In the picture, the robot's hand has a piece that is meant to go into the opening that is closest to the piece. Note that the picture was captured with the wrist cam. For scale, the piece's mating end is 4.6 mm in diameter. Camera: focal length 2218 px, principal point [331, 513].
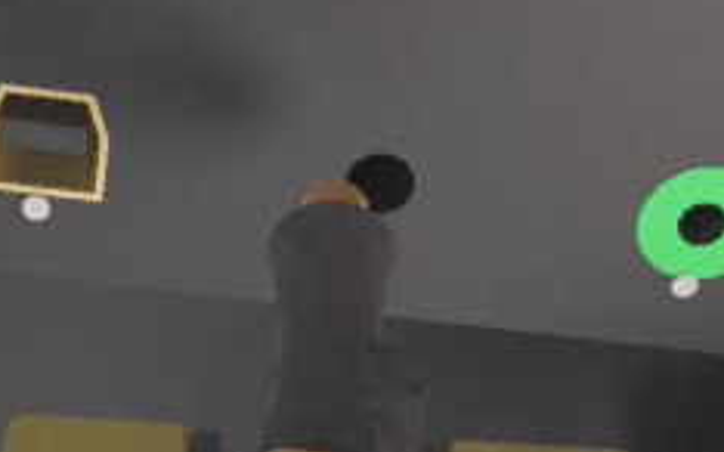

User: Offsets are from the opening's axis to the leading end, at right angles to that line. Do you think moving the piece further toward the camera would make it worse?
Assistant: Yes
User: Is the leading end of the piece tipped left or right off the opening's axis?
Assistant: Right
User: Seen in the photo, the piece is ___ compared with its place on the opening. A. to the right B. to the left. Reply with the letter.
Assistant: B
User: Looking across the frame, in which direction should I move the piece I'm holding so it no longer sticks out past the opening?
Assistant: To the right.
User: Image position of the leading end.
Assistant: [335, 206]
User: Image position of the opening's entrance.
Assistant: [379, 184]
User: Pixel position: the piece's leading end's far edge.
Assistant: [338, 234]
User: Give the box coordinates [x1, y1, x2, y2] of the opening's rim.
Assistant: [344, 153, 414, 214]
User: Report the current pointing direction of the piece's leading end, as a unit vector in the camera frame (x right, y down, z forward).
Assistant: [0.04, -0.66, 0.75]
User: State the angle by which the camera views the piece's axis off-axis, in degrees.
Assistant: 33°
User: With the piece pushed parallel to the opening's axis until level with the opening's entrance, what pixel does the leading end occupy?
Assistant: [330, 133]
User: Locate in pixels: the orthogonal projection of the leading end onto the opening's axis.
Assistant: [387, 258]
